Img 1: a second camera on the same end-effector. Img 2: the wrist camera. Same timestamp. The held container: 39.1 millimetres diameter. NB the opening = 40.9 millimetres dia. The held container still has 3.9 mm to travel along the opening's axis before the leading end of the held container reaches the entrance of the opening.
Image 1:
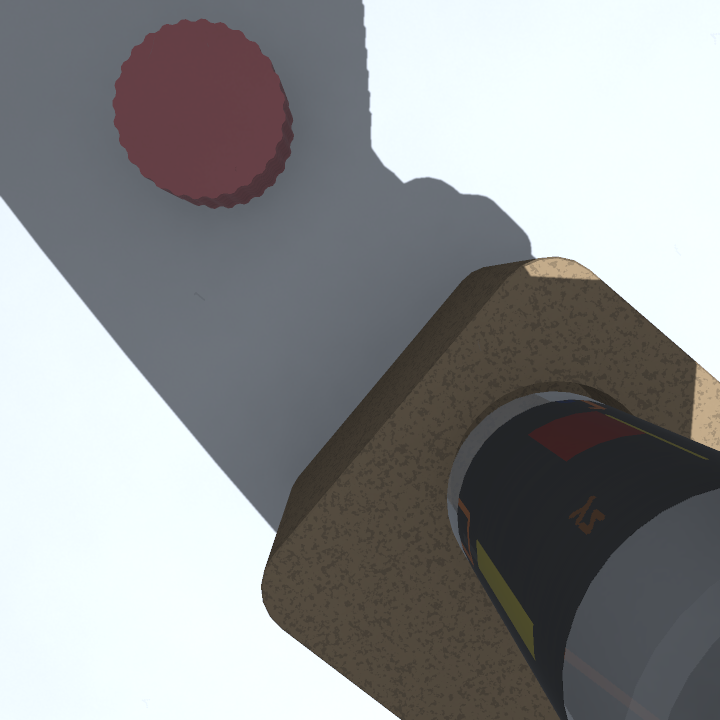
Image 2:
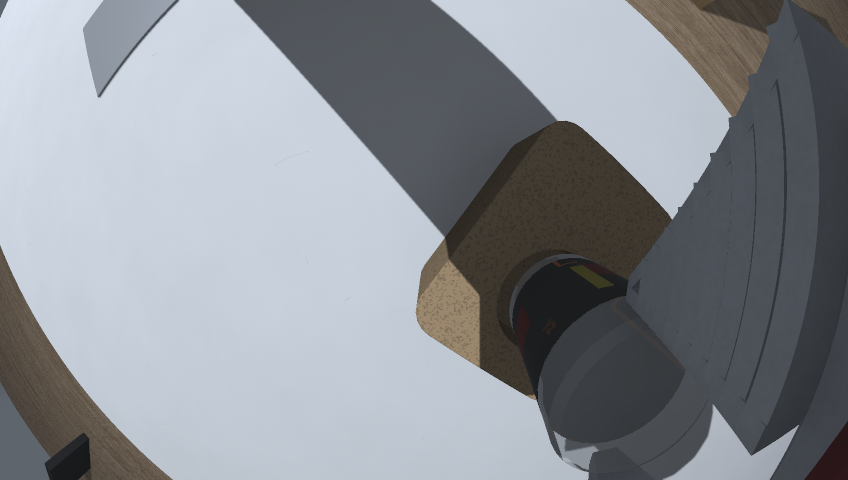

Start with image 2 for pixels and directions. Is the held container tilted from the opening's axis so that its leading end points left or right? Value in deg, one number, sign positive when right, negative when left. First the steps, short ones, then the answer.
Leading end at (561, 305)
50 mm back along its center line: (616, 372)
If it were straight, that would be at (632, 371)
The difference has a component of 16.0 px left
At about 3.53 px/mm, that's 16.0 / 3.53 = 4.5 mm
Its rear end leans asin(4.5 / 50) = 5° that way, so its leading end points right
So: 5

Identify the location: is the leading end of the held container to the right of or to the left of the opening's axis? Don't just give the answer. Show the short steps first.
Leading end at (561, 305), opening at (549, 303)
Gap along the axis ≈ 3.9 mm
Pushed straight in, it lands at (557, 302)
Its miss has a component of 7.4 px right
Scale that way ≈ 2.47 px/mm
Offset = 7.4 / 2.47 = 3.0 mm
So: right
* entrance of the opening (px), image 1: (553, 482)
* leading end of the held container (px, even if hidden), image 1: (544, 489)
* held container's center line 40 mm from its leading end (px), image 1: (669, 599)
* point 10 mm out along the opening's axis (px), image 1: (571, 500)
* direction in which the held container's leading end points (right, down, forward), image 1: [-0.09, -0.13, 0.99]
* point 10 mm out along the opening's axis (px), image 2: (559, 312)
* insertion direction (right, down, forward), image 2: [0.00, -0.12, 0.99]
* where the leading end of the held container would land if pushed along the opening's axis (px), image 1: (538, 482)

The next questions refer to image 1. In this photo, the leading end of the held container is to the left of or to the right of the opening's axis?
left

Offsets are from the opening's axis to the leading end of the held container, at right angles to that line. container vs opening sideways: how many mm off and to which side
3.0 mm, left
